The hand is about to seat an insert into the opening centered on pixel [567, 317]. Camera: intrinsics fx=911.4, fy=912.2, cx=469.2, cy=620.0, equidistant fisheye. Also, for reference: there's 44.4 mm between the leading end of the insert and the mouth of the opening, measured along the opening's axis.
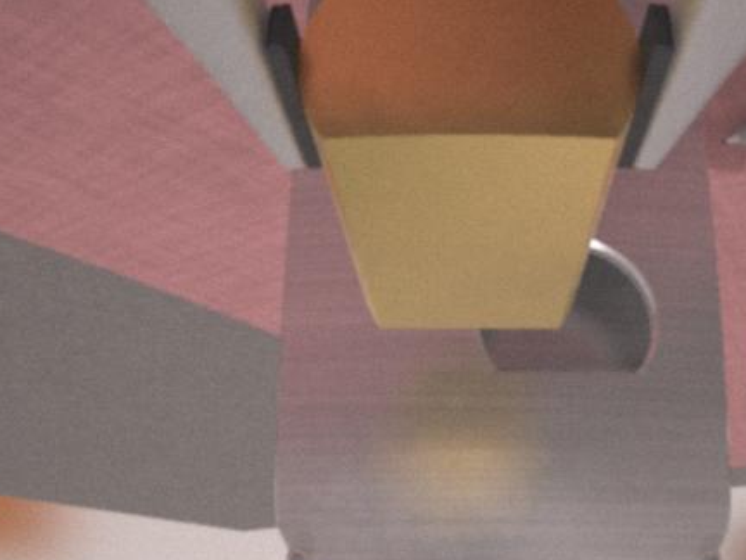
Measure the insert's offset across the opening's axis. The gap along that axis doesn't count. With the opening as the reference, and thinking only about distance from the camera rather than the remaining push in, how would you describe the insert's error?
Closer to the camera than the target
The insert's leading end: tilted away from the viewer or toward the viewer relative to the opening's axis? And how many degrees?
away, 2 deg
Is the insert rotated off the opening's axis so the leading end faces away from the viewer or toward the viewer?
away
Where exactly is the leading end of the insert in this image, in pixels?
[469, 271]
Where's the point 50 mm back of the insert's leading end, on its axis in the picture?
[469, 112]
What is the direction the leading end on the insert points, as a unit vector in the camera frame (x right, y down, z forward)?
[0.00, 0.00, 1.00]
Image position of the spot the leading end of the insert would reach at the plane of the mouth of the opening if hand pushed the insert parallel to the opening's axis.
[466, 356]
